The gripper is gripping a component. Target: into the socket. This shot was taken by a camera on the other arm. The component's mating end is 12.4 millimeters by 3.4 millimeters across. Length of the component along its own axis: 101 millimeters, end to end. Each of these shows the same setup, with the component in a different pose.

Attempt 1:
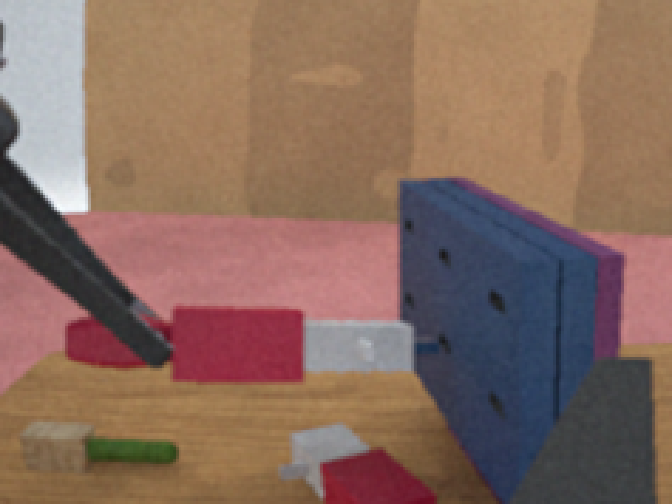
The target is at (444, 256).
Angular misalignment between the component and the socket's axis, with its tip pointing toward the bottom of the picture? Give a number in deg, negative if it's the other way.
5
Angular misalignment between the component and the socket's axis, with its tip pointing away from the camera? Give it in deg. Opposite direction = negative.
3

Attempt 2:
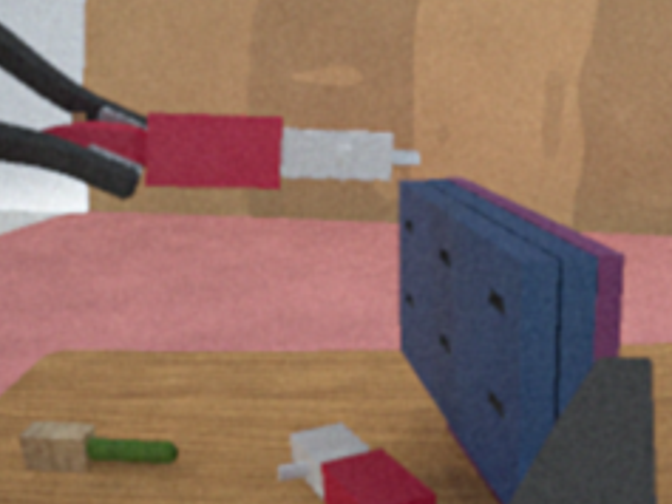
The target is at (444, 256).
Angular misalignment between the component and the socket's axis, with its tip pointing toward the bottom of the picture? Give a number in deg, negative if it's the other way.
3
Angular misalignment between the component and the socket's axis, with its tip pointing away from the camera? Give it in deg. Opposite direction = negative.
4

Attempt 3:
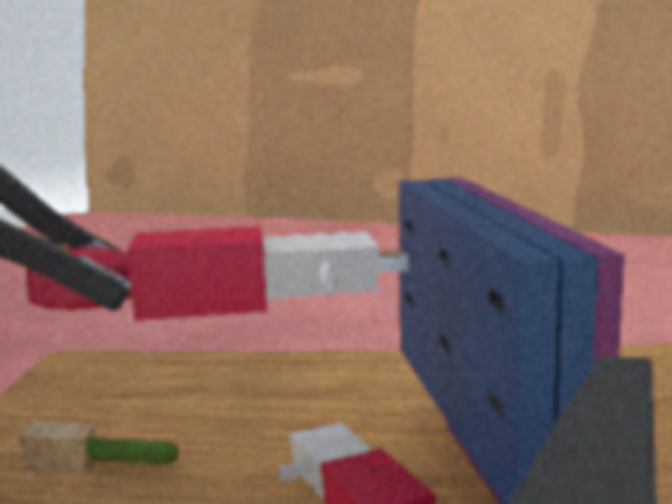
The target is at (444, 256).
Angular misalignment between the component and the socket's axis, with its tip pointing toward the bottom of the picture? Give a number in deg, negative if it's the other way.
0
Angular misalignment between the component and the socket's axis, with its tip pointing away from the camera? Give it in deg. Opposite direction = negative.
0

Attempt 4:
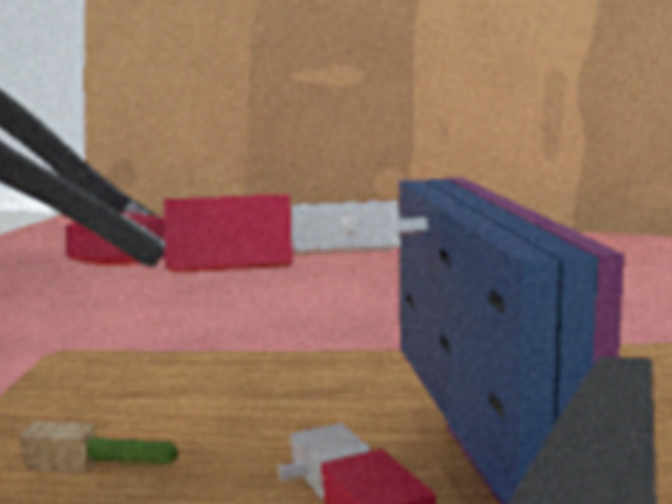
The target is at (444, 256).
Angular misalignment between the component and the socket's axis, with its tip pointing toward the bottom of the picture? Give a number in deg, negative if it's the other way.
0
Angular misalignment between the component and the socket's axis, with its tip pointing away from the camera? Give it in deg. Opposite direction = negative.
-2

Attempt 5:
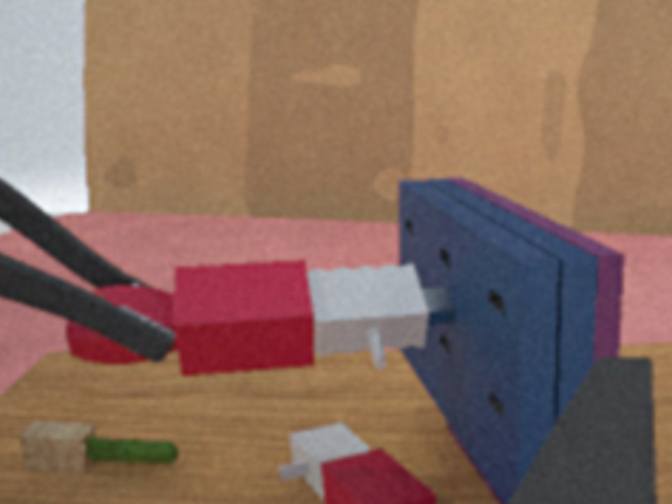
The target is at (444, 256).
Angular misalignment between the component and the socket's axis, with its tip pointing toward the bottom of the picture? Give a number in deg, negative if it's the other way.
0
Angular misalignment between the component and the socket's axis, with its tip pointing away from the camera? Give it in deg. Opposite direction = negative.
0

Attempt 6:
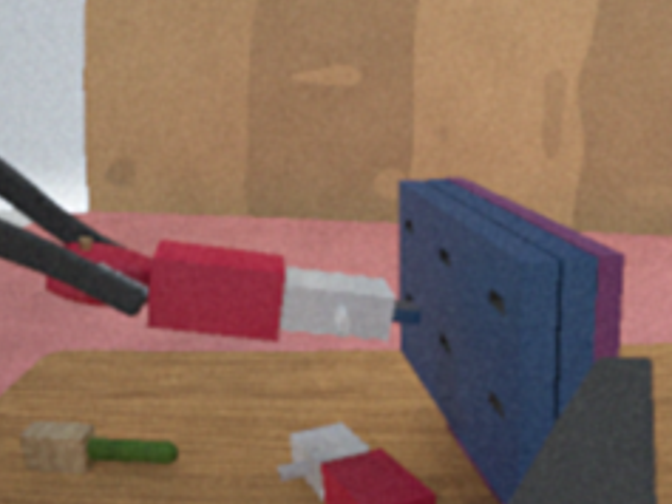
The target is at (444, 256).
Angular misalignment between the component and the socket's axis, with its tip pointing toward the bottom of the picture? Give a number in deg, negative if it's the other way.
10
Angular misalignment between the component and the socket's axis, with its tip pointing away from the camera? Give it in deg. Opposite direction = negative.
2

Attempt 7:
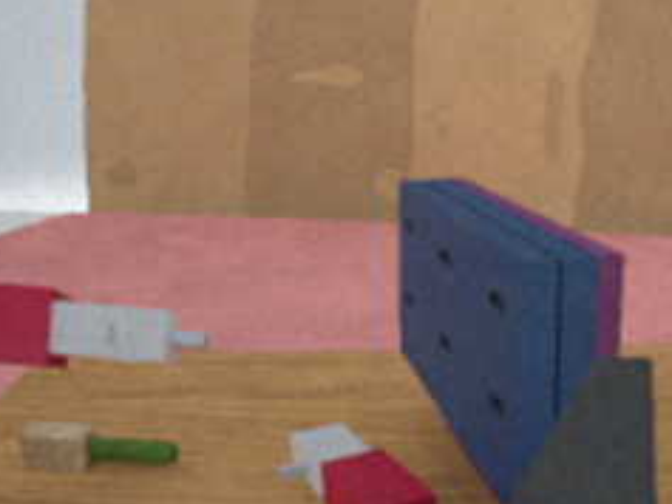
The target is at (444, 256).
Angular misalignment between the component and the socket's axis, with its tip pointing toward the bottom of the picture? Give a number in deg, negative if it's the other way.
7
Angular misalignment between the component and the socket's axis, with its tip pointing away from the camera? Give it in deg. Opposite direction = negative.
-3

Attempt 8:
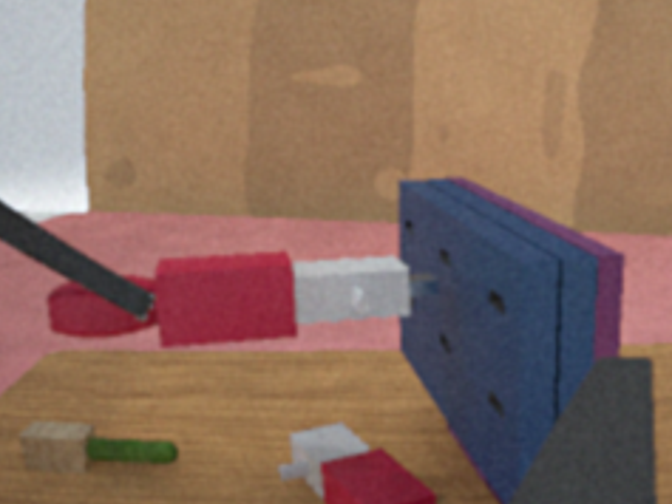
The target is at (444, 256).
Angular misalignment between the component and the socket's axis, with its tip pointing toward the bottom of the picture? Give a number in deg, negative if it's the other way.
0
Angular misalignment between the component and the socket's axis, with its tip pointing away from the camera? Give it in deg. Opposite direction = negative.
1
